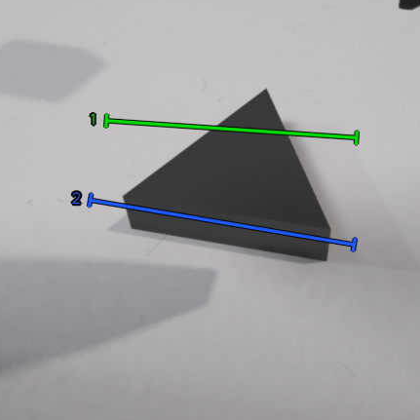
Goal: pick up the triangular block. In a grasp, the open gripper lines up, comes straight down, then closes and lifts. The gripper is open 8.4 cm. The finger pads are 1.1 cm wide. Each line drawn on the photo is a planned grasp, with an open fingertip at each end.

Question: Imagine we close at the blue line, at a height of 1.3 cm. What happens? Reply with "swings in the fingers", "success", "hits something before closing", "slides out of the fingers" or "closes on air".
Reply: success
